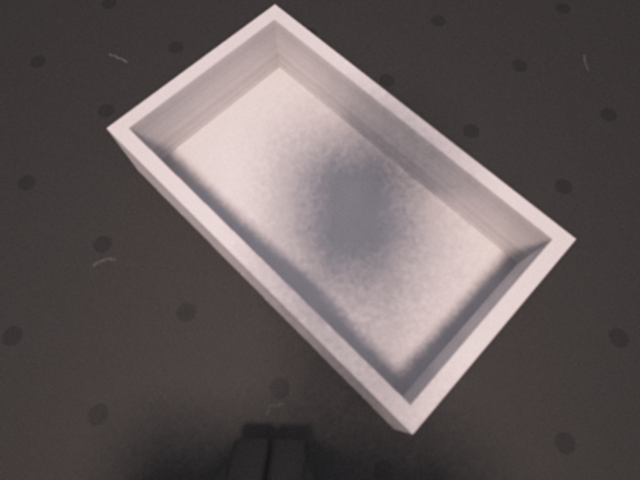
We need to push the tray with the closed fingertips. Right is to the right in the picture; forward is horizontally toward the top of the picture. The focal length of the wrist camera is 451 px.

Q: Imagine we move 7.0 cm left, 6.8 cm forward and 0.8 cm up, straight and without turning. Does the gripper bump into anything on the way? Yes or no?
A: No
